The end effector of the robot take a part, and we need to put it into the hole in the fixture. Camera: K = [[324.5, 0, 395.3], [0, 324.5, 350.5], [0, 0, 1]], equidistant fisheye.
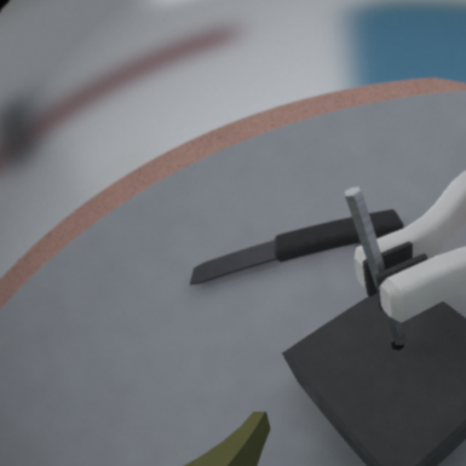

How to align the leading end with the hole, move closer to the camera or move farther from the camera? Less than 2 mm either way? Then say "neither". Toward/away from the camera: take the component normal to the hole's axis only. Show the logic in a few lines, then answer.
Leading end at [400, 340], hole at [397, 344]
Gap along the axis ≈ 11.6 mm
Pushed straight in, it lands at [400, 359]
Its miss has a component of 14.9 px closer to the camera
Scale that way ≈ 2.22 px/mm
Offset = 14.9 / 2.22 = 6.7 mm
Answer: Farther

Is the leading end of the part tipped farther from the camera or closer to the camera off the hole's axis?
Closer

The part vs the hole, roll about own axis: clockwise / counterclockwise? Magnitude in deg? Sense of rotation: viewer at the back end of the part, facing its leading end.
Hard to tell from this view: probably between 11° clockwise and 18° counterclockwise. A closer look or another angle would help.

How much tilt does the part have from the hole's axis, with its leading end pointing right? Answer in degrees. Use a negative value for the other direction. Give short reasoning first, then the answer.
Leading end at [400, 340]
50 mm back along its center line: [358, 208]
If it were straight, that would be at [396, 207]
The difference has a component of 38.3 px left
At about 4.4 px/mm, that's 38.3 / 4.4 = 8.7 mm
Its back end leans asin(8.7 / 50) = 10° that way, so its leading end points right
Answer: 10

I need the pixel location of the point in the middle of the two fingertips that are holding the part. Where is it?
[372, 286]

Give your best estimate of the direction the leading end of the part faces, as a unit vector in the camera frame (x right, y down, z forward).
[0.20, 0.59, 0.78]

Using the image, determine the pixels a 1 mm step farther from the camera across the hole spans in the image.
2.2

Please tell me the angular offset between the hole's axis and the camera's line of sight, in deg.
36

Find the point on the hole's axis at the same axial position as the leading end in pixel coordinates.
[396, 325]

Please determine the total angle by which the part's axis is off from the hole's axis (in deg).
10
